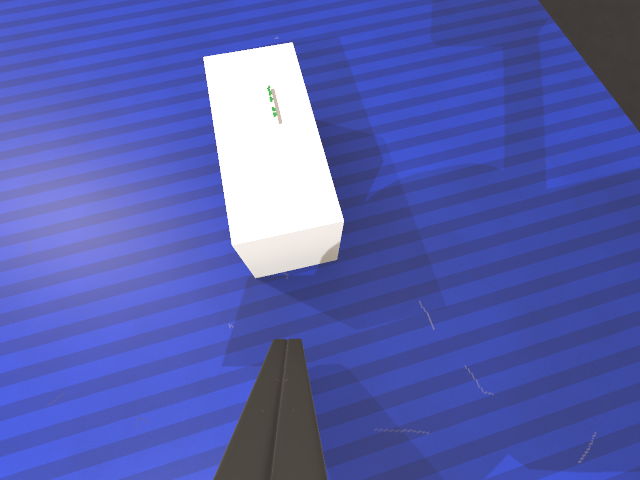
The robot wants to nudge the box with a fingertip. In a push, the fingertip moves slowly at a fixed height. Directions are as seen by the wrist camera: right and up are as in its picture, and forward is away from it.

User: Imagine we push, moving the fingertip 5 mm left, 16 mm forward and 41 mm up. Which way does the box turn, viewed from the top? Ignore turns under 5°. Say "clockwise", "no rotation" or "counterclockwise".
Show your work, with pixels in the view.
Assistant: The push goes from (288, 350) to (281, 243).
In the view, it goes mostly up.
The center of mass is at (273, 163). Projected to the push's height, it's at (276, 175).
The push's line passes through the center of mass.
Pushing up, through the center of mass, slides it with almost no turn.
Answer: no rotation
